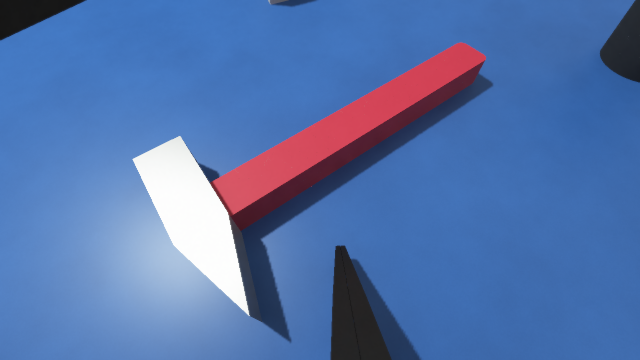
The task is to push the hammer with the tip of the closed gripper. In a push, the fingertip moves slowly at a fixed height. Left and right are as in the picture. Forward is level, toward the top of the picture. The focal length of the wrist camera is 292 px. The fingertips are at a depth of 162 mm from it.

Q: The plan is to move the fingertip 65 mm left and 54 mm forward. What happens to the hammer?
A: It slides, and turns counterclockwise by about 30° (seen from above).
